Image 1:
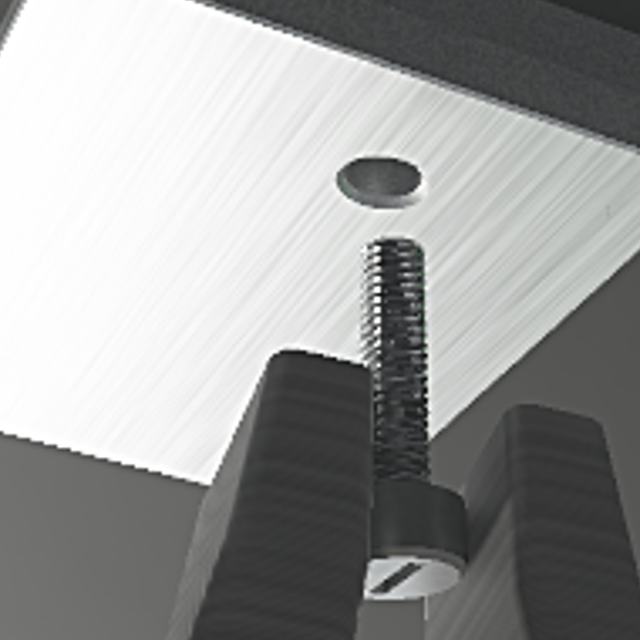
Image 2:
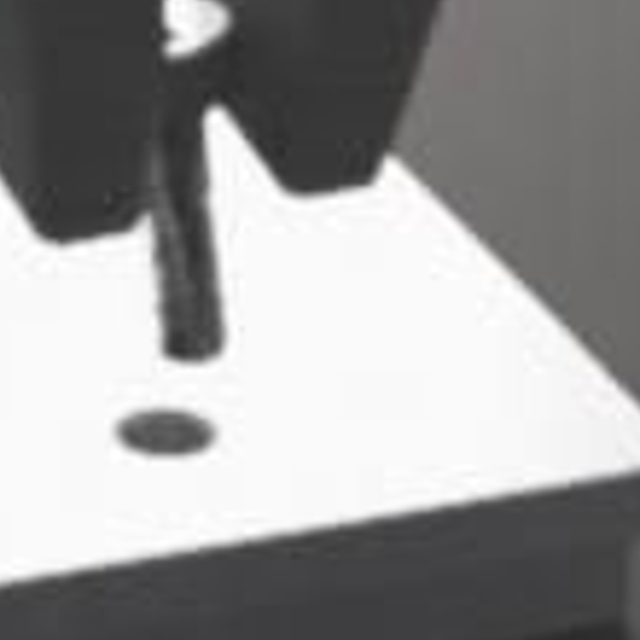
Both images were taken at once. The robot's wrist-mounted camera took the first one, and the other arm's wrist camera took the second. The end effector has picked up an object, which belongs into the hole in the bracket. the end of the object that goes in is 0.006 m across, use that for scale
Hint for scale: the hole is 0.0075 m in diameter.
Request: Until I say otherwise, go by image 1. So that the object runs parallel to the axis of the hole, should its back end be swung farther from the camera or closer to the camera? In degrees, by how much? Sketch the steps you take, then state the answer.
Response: Tip at (392, 251)
20 mm back along its center line: (394, 478)
If it were straight, that would be at (371, 470)
The difference has a component of 7.8 px farther from the camera
At about 5.42 px/mm, that's 7.8 / 5.42 = 1.4 mm
Its back end leans asin(1.4 / 20) = 4° that way, so its tip points closer to the camera
So: 4 degrees closer
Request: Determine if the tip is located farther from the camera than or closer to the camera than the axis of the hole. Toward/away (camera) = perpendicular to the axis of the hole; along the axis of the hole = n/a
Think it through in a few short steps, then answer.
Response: Image 1: tip at (392, 251), hole at (382, 183)
Image 2: tip at (193, 350), hole at (166, 432)
Let g be the gap along the axis, d the offset away from image 1's camera, and s the offset to the right in image 1
s ≈ 1.5 mm
In image 1 it looks 5.8 mm out along the axis: 0.84 g + 0.54 d = 5.8
In image 2 it looks 1.9 mm across the axis (right is positive): -0.68 d - 0.73 s = 1.9
Solving: g = 9.7 mm, d = -4.4 mm
So: closer
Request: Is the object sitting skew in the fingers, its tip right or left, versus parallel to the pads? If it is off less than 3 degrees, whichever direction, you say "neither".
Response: left
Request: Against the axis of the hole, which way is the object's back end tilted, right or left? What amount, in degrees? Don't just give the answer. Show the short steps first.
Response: Tip at (392, 251)
20 mm back along its center line: (394, 478)
If it were straight, that would be at (371, 470)
The difference has a component of 24.8 px right
At about 12.25 px/mm, that's 24.8 / 12.25 = 2.0 mm
Its back end leans asin(2.0 / 20) = 6° that way, so its tip points left
So: 6 degrees right
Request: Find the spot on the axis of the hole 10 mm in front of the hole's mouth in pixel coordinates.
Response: (372, 277)
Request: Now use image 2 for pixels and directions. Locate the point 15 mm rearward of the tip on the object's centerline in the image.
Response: (175, 178)
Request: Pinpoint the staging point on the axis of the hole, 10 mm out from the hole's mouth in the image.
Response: (169, 322)
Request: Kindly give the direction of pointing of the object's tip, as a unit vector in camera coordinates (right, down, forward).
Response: [0.08, 0.87, 0.49]
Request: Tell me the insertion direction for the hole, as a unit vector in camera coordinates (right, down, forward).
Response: [-0.04, 0.88, 0.47]
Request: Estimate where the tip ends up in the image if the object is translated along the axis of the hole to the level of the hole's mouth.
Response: (190, 460)
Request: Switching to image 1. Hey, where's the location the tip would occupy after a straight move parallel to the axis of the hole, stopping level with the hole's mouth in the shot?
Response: (401, 158)
